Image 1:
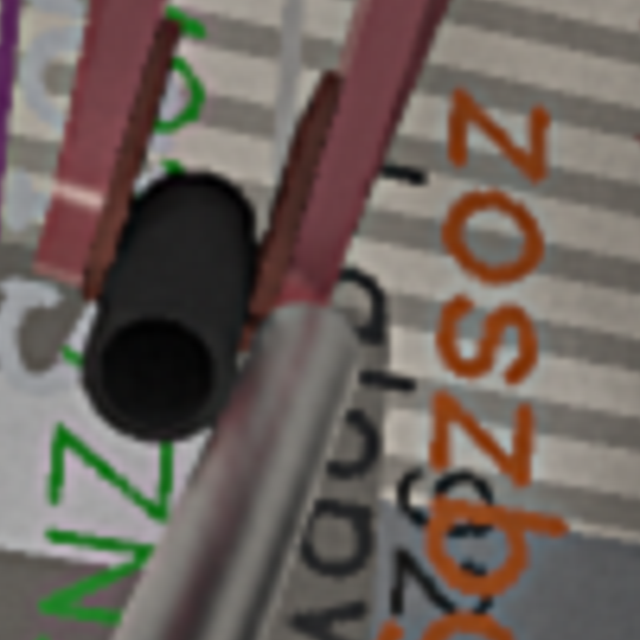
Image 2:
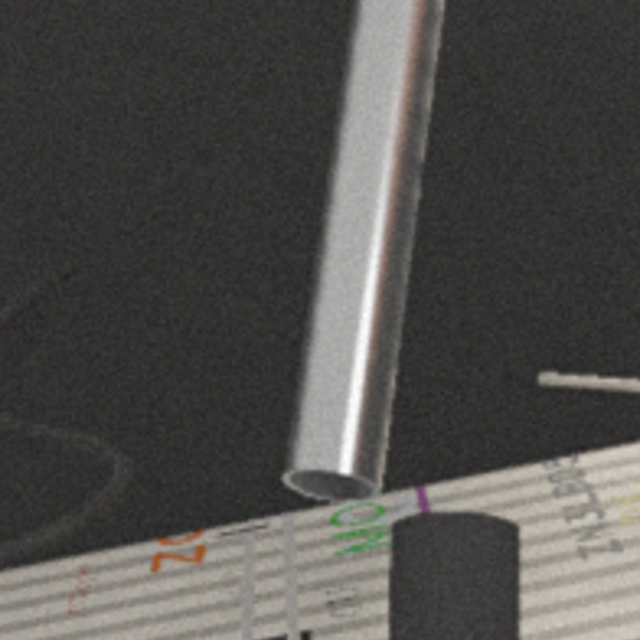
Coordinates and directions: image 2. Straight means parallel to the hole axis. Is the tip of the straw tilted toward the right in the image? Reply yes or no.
no

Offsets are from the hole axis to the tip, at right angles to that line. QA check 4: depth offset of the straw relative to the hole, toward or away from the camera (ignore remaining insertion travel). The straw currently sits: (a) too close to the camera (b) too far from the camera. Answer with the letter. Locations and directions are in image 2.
a

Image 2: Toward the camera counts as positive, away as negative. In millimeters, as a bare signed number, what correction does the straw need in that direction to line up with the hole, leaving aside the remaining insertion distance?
-4.7

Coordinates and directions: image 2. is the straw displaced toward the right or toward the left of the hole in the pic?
toward the left

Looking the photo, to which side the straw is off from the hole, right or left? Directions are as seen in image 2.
Left
